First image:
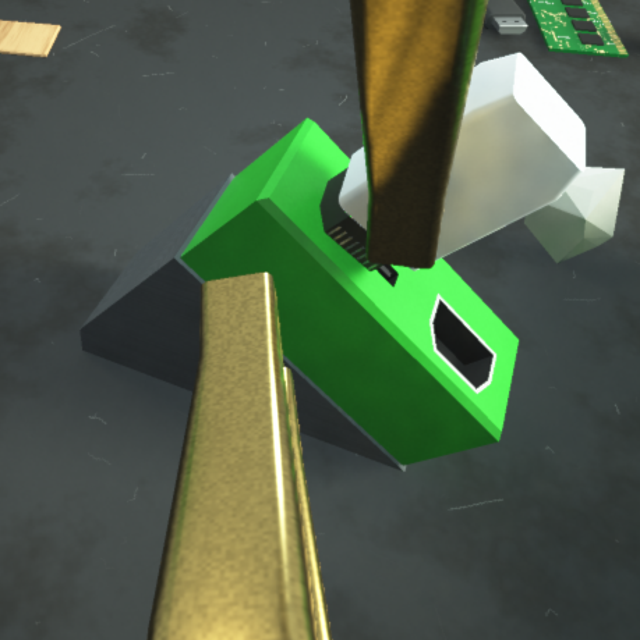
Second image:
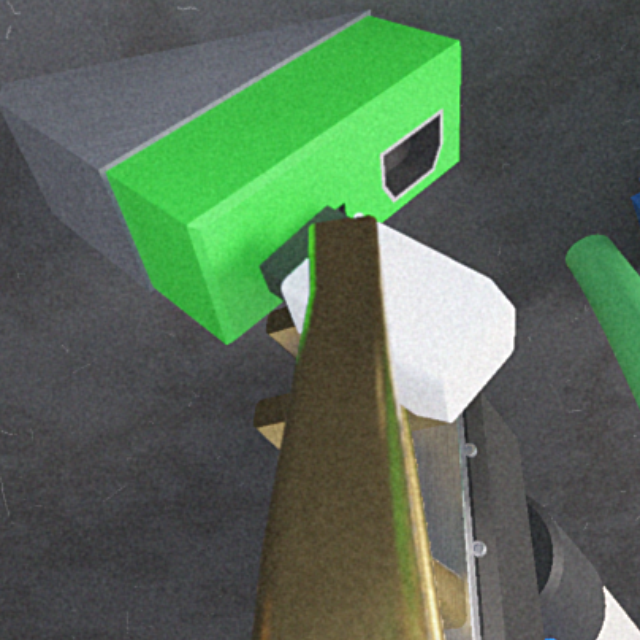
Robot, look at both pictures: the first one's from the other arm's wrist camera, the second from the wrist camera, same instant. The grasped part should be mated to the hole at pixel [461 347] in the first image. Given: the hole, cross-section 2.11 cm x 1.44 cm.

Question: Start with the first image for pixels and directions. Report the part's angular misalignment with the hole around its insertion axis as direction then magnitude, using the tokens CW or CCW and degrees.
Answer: CCW 6.8
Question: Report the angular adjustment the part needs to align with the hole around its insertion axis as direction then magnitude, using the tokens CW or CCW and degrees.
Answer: CW 6.8
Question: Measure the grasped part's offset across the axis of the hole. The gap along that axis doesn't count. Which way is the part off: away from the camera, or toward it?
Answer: toward
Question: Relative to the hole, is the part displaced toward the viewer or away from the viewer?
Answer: Toward the viewer
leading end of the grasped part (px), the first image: [353, 231]
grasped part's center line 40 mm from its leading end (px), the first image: [518, 131]
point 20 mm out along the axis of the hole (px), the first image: [540, 318]
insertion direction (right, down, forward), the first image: [-0.56, 0.34, 0.75]
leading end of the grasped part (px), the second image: [300, 255]
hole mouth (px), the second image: [413, 159]
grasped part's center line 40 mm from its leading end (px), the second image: [452, 347]
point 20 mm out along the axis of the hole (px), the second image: [483, 188]
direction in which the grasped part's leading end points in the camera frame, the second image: [-0.69, -0.43, 0.59]
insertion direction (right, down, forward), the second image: [-0.69, -0.43, 0.59]
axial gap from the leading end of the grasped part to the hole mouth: 1.6 mm
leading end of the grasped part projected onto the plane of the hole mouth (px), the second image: [295, 252]
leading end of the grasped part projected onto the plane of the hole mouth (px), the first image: [347, 234]
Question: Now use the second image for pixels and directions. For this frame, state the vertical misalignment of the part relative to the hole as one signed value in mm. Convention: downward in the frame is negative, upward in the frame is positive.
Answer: -31.0 mm
